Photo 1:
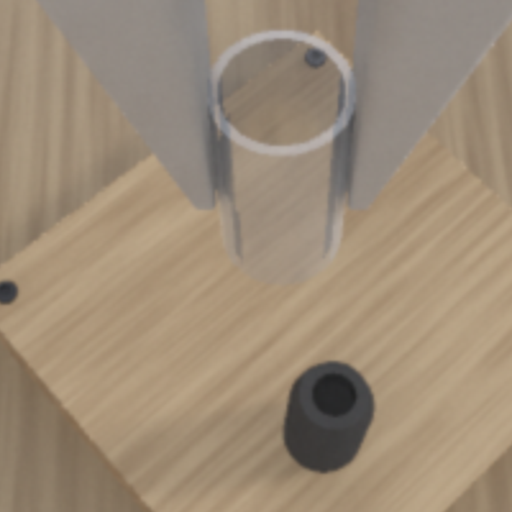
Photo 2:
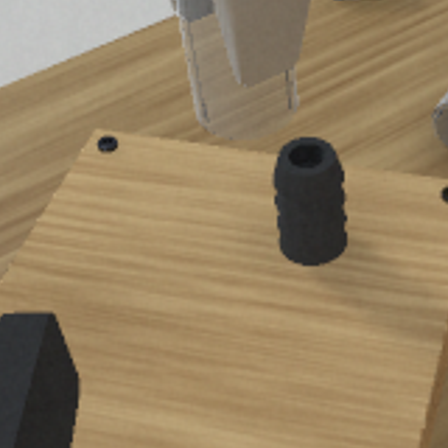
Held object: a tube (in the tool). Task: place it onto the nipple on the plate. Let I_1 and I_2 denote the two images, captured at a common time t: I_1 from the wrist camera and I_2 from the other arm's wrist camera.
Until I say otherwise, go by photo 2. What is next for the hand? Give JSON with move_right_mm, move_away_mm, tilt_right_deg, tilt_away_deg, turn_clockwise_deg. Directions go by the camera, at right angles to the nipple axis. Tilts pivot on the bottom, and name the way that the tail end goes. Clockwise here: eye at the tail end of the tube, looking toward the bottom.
{"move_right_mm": 10.1, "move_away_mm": 16.3, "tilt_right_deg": 0, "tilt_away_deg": 3, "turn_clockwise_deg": 0}
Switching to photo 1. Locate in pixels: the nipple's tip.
(334,394)
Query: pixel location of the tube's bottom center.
(281,230)
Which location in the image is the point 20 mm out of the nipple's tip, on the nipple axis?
(346,356)
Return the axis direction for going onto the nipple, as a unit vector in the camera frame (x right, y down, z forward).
[-0.04, 0.44, 0.90]
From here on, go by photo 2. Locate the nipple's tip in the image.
(306,155)
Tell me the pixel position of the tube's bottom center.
(246,105)
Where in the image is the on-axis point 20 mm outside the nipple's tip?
(300,77)
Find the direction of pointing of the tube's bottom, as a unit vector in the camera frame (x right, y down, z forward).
[0.00, 0.71, 0.71]
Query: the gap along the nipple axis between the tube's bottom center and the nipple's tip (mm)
27.9 mm
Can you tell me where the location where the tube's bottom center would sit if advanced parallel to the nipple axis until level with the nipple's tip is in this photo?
(260,218)
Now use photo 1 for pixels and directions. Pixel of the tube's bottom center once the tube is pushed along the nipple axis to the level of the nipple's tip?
(274,299)
